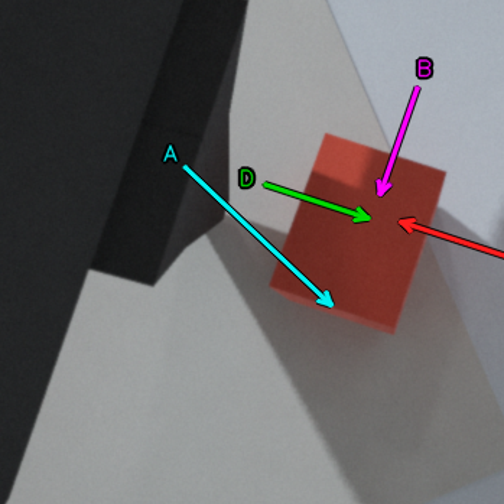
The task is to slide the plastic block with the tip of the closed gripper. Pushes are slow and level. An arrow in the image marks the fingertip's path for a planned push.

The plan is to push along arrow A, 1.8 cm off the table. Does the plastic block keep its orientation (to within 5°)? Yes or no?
No
